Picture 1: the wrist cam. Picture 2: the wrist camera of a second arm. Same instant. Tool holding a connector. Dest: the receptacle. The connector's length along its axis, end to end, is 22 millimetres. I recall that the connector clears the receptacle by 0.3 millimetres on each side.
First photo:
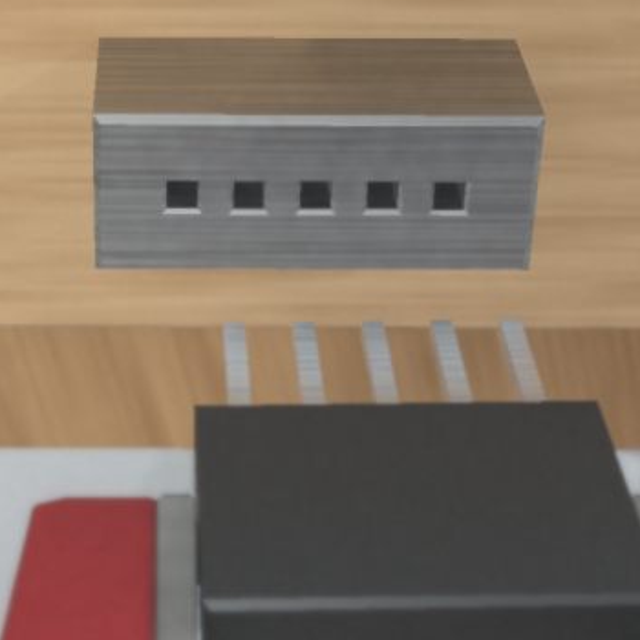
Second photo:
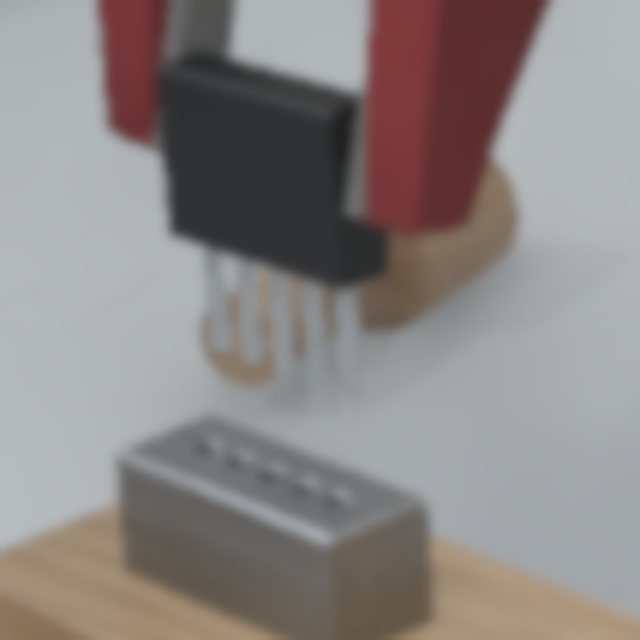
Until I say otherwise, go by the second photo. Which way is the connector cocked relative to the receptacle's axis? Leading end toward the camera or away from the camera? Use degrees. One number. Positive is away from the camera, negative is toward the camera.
-1
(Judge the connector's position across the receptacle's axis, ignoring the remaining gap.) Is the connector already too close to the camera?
No
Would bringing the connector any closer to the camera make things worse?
No
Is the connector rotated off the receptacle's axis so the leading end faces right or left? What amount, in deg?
0°
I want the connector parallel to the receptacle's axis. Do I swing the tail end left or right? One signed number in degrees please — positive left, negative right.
0
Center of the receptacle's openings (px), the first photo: (316, 197)
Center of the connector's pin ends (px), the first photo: (371, 329)
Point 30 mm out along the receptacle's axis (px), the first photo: (369, 587)
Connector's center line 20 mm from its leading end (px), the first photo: (425, 604)
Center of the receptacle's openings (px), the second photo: (267, 472)
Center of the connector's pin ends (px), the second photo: (285, 372)
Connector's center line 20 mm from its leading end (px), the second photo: (266, 110)
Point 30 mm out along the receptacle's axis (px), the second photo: (238, 79)
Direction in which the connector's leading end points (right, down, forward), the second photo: [0.13, 0.91, 0.40]
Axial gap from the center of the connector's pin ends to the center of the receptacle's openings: 5.6 mm
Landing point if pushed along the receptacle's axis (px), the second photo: (290, 443)
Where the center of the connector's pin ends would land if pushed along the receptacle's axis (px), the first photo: (361, 270)
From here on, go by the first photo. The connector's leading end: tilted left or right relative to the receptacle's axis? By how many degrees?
Left, 1°
